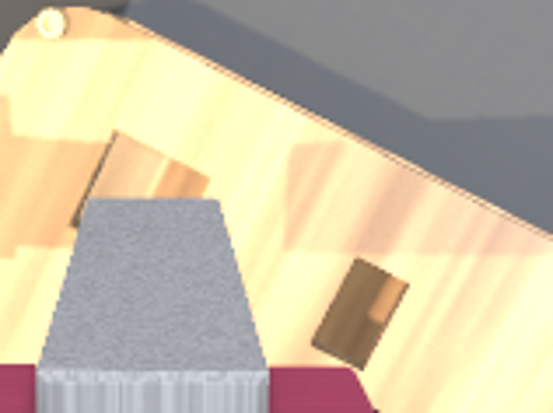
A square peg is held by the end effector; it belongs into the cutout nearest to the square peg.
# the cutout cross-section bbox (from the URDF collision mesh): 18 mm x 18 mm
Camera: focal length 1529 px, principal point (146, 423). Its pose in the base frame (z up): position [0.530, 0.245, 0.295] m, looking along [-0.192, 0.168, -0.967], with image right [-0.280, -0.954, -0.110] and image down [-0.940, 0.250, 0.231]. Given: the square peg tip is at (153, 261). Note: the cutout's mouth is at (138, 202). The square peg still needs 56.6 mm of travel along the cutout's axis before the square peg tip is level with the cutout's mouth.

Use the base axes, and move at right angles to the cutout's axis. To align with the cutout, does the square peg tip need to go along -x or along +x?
+x
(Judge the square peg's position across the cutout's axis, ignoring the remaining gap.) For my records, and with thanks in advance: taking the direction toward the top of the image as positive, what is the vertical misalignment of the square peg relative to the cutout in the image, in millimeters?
-2.8 mm
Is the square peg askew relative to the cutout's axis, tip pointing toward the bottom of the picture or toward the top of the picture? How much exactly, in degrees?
up, 3 deg
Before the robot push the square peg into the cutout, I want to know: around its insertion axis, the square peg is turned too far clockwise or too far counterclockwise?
Too far counterclockwise
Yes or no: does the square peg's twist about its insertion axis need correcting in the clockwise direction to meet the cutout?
Yes
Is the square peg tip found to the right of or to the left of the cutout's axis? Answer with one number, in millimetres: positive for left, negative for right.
-8.5
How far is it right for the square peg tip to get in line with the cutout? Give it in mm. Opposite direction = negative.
-8.5
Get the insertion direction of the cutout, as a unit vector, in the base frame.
[0.00, 0.00, -1.00]
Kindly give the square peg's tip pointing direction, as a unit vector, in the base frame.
[0.08, 0.09, -0.99]
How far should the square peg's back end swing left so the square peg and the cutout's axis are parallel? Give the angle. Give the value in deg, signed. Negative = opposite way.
6
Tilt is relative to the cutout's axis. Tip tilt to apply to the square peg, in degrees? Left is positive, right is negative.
-6°
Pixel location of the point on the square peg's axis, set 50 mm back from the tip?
(152, 347)
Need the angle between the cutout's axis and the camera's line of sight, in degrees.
8 deg
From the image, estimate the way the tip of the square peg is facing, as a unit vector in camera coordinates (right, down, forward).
[0.01, -0.28, 0.96]
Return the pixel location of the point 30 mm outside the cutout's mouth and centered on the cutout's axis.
(116, 220)
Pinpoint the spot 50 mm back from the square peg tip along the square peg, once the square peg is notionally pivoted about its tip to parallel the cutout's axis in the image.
(101, 323)
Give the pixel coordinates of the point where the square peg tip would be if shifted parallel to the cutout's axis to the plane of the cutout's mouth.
(188, 219)
